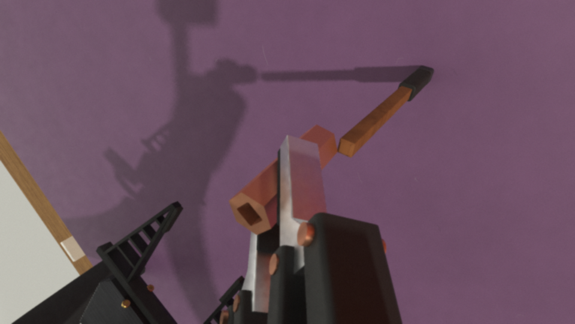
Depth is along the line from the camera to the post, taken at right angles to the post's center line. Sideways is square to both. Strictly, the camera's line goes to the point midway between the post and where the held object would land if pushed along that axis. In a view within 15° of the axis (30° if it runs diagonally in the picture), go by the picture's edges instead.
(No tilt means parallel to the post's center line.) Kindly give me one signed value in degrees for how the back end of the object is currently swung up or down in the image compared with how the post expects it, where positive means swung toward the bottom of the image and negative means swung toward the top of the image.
+4°

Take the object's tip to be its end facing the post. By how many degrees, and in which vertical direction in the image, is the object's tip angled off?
4° up

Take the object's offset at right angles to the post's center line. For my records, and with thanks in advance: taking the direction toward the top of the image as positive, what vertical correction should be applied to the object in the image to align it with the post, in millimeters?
-8.0 mm

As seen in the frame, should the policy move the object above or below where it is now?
Below

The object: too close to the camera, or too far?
Too far
